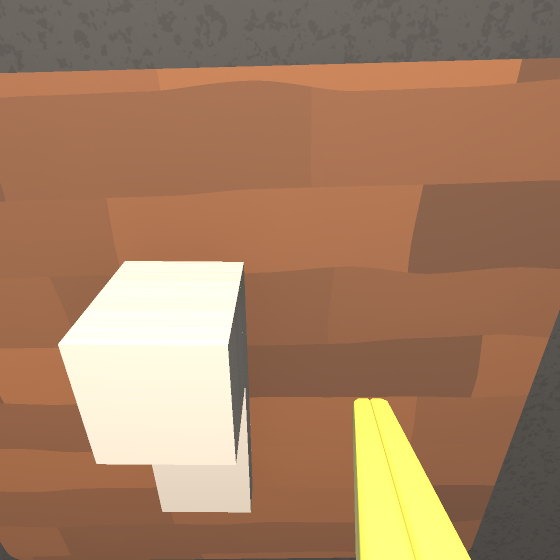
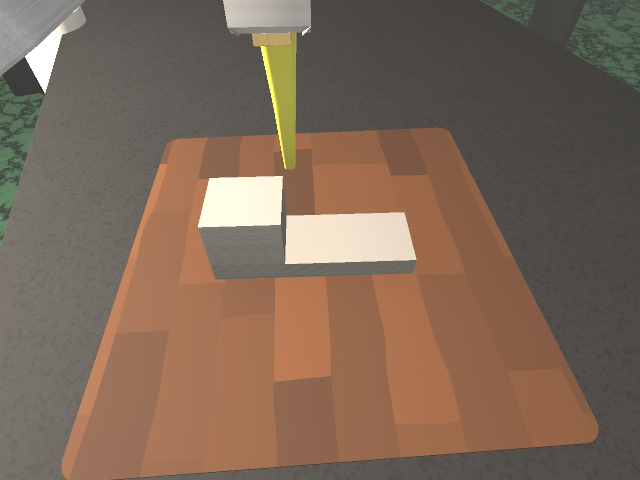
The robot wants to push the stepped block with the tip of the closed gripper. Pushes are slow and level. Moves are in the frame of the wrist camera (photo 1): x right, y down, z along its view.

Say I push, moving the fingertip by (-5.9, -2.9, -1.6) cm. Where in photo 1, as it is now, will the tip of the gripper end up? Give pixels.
(193, 326)

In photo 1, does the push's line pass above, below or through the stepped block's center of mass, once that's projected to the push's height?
Above it

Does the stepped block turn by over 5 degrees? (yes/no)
yes

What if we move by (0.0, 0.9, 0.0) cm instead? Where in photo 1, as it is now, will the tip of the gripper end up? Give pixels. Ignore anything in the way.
(369, 430)
